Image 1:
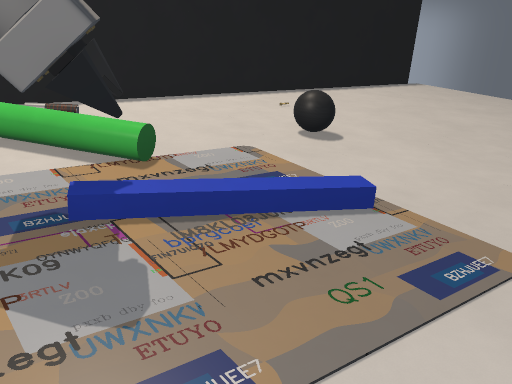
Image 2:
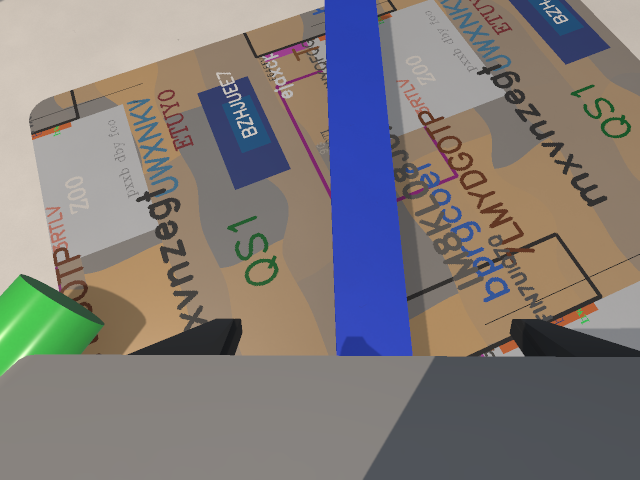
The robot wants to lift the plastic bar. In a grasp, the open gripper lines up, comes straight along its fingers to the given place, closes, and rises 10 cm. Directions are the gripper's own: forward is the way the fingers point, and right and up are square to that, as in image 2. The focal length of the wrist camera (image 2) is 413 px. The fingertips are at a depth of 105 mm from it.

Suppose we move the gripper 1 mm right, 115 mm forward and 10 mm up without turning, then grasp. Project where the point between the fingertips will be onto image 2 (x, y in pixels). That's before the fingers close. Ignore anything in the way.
[356, 177]

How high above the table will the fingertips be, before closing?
6 mm

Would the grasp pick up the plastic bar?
Yes

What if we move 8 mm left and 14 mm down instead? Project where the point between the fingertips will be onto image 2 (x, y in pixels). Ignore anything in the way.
[342, 369]

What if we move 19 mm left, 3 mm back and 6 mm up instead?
[297, 309]

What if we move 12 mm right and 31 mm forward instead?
[403, 269]

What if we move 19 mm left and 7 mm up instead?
[299, 301]
